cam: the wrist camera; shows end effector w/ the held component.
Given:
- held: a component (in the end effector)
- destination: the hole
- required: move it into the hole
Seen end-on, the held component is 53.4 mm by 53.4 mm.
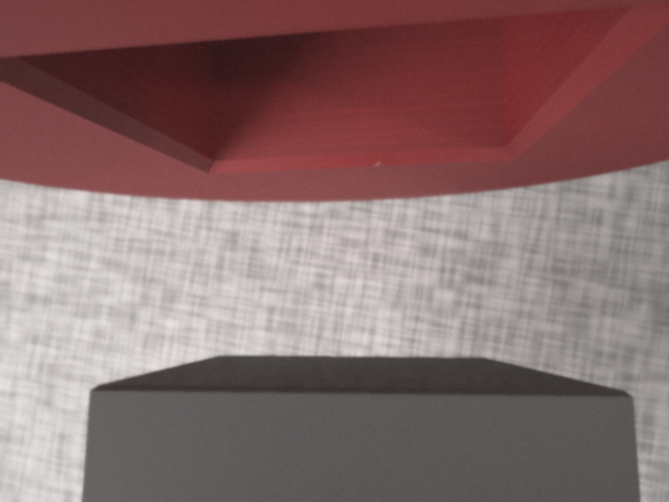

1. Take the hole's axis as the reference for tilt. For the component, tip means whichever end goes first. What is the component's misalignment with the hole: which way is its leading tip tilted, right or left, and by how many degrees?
Right, 2 degrees
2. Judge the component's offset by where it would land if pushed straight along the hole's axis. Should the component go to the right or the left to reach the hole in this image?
The left
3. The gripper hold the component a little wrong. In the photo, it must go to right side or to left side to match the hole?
Left side
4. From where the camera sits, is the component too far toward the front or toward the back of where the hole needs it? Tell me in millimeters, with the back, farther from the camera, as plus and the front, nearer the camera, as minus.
+8.7 mm
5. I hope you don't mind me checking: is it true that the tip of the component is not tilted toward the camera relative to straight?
Yes
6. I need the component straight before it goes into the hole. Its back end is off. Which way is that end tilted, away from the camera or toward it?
Toward the camera.
